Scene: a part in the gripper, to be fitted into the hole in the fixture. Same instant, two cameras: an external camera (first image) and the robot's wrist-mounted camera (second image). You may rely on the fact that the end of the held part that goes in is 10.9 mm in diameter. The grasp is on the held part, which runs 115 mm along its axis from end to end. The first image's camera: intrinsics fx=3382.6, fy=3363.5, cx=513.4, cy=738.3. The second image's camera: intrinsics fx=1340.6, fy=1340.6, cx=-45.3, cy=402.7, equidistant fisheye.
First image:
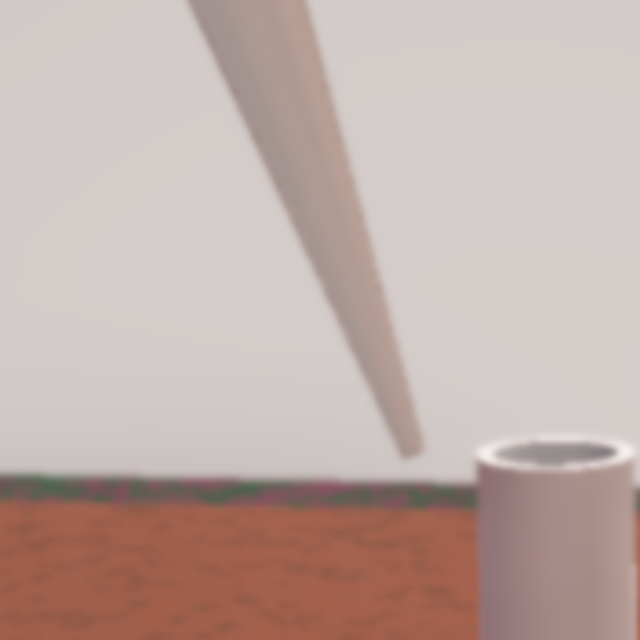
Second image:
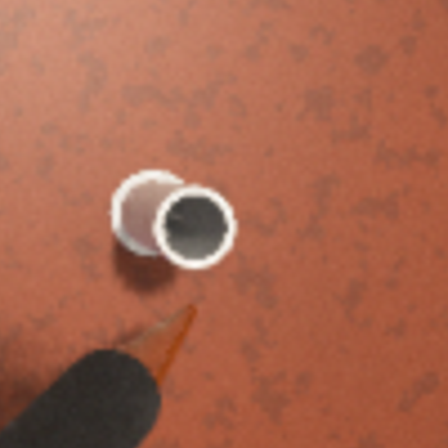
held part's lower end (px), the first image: (413, 454)
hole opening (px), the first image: (555, 452)
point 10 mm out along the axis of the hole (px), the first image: (553, 344)
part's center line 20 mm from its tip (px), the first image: (337, 243)
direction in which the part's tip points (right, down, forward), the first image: [0.34, 0.94, 0.00]
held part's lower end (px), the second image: (192, 309)
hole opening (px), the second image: (195, 227)
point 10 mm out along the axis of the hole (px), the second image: (205, 230)
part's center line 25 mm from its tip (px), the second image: (156, 349)
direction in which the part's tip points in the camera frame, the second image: [0.39, -0.31, 0.87]
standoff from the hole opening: 1 mm
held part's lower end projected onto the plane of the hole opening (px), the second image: (190, 308)
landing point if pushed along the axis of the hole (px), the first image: (414, 470)
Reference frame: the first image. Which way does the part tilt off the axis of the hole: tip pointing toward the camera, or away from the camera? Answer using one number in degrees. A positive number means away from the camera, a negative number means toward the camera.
-16
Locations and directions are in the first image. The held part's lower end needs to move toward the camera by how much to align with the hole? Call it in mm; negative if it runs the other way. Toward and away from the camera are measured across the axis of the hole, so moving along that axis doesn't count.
-7
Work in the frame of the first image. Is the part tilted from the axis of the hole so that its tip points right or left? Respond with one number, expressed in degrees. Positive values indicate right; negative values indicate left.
19
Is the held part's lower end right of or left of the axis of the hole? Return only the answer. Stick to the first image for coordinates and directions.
left
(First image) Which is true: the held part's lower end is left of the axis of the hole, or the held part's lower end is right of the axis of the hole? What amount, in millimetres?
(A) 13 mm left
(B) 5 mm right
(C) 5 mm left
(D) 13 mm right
A
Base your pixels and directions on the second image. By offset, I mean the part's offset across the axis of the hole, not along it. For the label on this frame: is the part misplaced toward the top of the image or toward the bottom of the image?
Bottom
